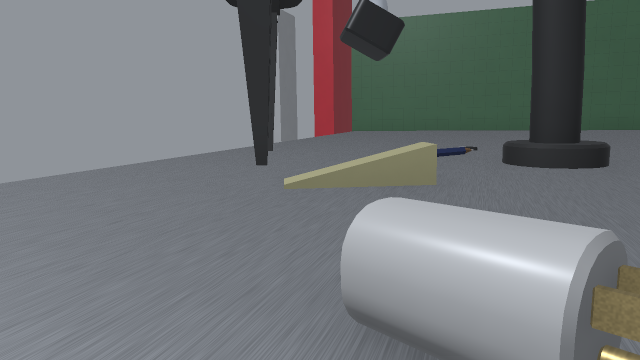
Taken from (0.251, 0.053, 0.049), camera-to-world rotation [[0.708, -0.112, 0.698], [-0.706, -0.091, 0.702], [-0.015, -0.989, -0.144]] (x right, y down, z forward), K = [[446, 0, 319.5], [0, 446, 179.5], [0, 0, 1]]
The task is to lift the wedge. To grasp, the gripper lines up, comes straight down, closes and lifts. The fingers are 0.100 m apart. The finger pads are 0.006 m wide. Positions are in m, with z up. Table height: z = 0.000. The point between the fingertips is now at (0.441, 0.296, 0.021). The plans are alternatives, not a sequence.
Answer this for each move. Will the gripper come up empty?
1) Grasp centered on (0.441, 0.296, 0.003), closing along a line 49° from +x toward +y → Yes.
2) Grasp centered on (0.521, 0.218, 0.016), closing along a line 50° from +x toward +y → No.
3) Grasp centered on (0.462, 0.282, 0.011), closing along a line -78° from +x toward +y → Yes.
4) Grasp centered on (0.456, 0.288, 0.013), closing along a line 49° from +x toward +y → Yes.
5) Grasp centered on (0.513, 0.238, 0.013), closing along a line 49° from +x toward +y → No.
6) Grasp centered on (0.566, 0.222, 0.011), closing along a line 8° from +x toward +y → Yes.
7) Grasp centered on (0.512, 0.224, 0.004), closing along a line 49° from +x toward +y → No.
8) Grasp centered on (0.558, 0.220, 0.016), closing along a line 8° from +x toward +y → Yes.
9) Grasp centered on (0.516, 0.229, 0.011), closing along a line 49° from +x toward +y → No.
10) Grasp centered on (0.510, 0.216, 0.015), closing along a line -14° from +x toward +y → Yes.
